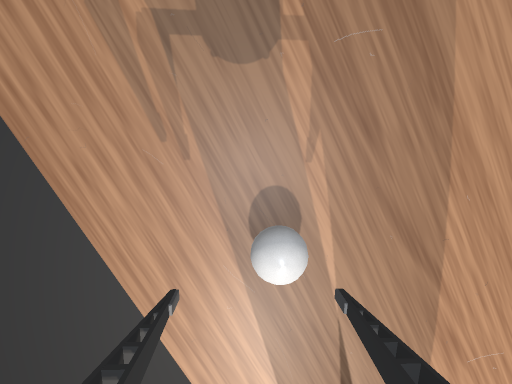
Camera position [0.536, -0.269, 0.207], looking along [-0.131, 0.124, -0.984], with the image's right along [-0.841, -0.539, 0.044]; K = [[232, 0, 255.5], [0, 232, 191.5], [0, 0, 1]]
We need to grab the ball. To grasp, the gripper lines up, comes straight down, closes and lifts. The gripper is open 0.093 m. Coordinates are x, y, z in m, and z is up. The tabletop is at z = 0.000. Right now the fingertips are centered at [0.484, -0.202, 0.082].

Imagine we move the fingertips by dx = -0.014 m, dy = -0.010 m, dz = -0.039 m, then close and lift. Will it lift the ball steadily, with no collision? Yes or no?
No
